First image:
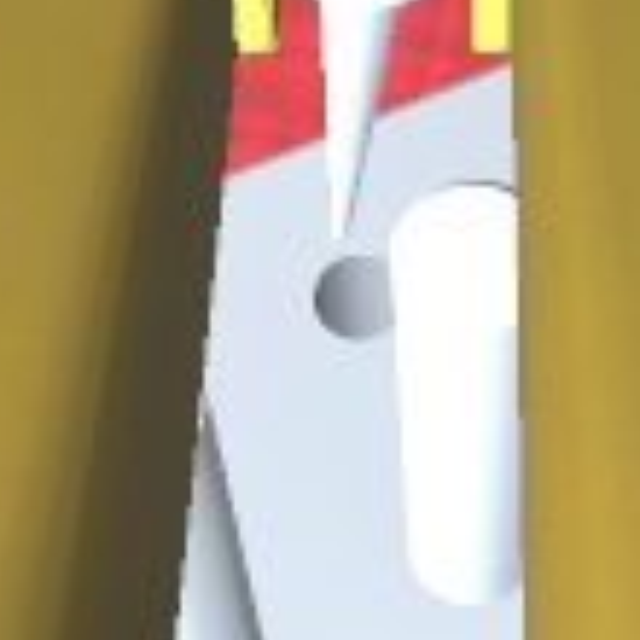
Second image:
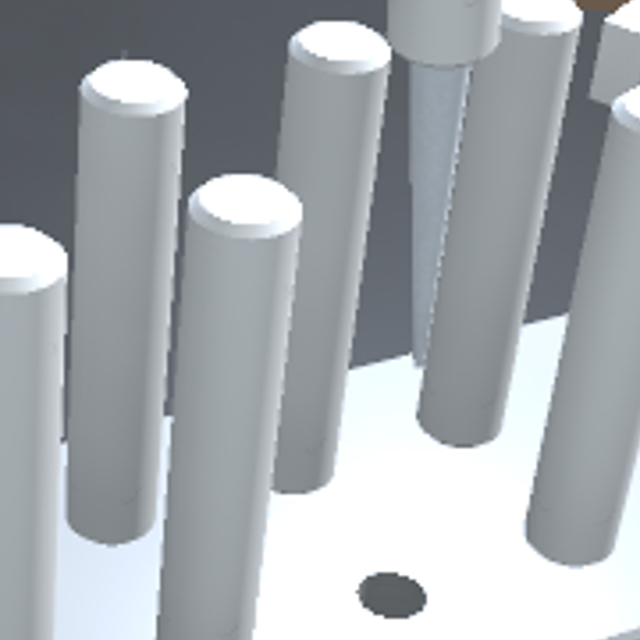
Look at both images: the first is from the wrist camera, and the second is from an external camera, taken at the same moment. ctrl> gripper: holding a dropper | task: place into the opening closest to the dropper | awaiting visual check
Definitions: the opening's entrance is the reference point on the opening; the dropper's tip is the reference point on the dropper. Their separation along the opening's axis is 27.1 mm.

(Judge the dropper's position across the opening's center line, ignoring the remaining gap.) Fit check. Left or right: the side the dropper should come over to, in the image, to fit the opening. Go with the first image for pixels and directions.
Right
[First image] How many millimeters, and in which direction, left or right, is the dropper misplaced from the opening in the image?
1.1 mm, left
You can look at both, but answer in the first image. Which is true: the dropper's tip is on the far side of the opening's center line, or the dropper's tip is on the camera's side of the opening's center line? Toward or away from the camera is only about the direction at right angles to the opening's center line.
Camera's side
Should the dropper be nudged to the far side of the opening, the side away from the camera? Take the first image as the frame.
Yes
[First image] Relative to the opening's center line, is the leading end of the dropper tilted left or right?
Left
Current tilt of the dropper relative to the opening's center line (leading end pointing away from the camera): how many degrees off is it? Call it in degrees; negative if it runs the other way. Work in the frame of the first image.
-2
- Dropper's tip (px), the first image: (340, 232)
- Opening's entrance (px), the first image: (359, 297)
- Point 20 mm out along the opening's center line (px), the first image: (350, 194)
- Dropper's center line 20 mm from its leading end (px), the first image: (352, 97)
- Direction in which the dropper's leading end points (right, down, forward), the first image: [-0.08, 0.62, 0.78]
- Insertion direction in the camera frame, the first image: [0.00, 0.58, 0.81]
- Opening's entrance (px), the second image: (391, 595)
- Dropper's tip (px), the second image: (419, 364)
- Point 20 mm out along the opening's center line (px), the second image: (414, 455)
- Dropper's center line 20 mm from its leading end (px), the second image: (430, 208)
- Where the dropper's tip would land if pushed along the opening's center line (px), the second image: (388, 557)
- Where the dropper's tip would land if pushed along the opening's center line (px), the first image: (353, 369)
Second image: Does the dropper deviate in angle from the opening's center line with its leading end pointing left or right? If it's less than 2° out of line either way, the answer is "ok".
Right
